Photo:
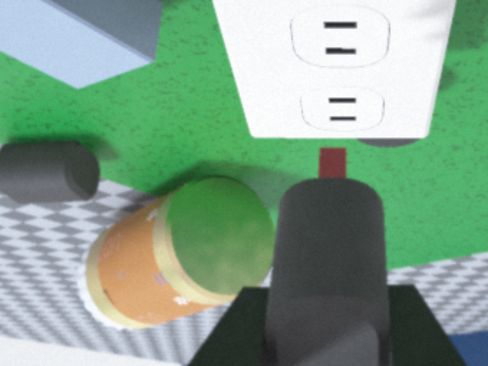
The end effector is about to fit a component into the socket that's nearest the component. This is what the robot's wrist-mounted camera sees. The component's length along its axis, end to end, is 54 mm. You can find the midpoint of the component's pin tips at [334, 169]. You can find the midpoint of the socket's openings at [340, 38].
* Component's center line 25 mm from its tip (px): [331, 247]
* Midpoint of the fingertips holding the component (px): [329, 300]
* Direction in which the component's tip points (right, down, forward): [-0.01, -0.57, 0.82]

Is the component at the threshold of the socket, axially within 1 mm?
No
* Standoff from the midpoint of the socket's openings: 35.0 mm
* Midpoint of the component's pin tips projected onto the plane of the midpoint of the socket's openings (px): [336, 42]

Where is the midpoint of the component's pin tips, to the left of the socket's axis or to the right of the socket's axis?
Left

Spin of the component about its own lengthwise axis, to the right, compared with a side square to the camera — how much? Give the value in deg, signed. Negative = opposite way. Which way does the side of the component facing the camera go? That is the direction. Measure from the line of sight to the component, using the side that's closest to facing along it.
-3

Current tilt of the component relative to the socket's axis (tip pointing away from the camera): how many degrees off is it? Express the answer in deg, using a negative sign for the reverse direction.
28

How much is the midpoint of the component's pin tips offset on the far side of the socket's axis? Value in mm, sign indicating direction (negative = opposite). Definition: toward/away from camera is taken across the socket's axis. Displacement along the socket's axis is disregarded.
1.9
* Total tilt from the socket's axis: 28°
